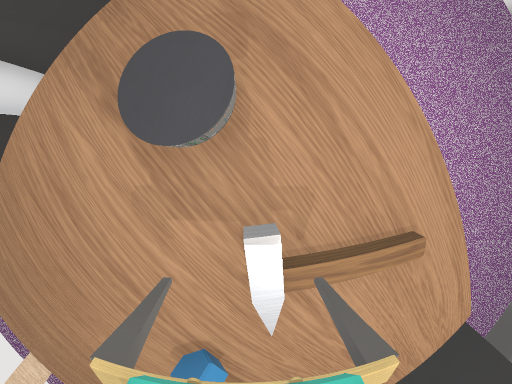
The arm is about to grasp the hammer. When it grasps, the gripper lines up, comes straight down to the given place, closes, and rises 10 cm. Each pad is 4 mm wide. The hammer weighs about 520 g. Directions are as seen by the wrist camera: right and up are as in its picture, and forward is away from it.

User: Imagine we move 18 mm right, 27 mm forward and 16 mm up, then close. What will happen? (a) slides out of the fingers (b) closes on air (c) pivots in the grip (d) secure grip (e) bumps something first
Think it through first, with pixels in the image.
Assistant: Open fingertips: (203, 250) and (327, 248)
Their height above the table: 16 mm
Way in: clear.
The fingers overlap it by 11 mm from their tips.
Width at the pads: 26 mm
Once gripped, the pads press on it about 5° from head-on.
Weight: about 520 g
Center of mass: (274, 275), 27 mm horizontally from the middle of where it's gripped
The pads can hold that.
Answer: d

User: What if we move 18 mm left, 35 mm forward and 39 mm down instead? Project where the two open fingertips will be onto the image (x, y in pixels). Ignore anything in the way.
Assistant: (171, 301) and (282, 304)

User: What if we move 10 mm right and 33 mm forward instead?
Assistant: (196, 265) and (315, 264)

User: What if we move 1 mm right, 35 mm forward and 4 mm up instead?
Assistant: (187, 260) and (305, 260)

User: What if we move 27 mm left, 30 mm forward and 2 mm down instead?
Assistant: (156, 266) and (274, 269)

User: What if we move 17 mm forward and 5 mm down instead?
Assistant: (179, 277) and (308, 277)

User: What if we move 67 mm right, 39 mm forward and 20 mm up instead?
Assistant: (264, 242) and (370, 237)

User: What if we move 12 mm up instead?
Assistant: (170, 264) and (315, 264)
